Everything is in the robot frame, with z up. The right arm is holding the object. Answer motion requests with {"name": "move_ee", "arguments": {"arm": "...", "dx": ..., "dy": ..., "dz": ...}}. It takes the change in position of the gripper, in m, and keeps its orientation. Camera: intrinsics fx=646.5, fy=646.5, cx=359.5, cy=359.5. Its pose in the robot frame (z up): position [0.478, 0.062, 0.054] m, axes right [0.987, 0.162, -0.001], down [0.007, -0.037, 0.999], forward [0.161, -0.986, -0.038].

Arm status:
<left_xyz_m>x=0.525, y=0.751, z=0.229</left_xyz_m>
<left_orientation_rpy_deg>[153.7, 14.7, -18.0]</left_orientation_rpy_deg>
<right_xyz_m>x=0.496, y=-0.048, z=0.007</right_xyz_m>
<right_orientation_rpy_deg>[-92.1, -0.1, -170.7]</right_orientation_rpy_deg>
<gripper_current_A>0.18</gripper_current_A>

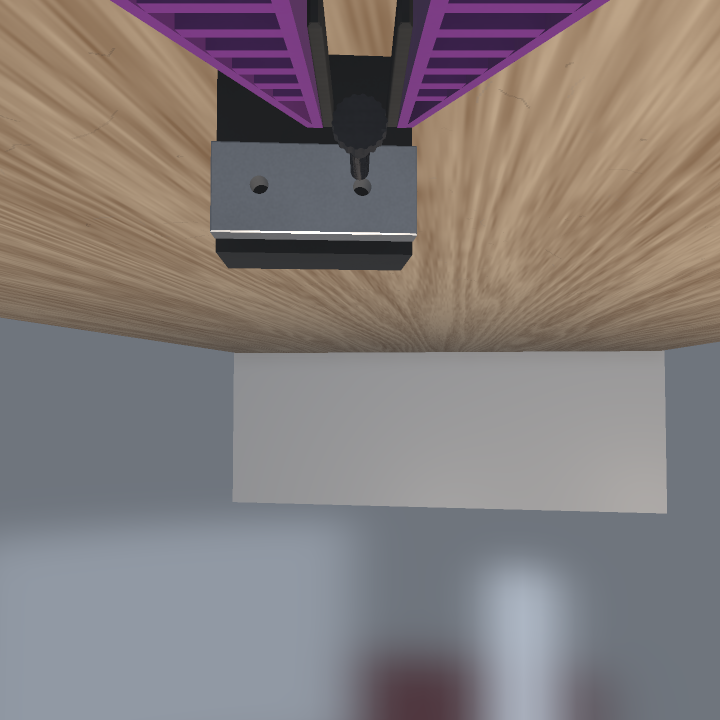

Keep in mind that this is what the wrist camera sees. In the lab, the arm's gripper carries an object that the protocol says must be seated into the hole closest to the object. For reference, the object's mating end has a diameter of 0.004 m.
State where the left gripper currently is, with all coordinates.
x=0.525, y=0.751, z=0.229
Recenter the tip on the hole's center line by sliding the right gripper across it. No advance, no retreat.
{"name": "move_ee", "arguments": {"arm": "right", "dx": 0.002, "dy": 0.000, "dz": -0.003}}
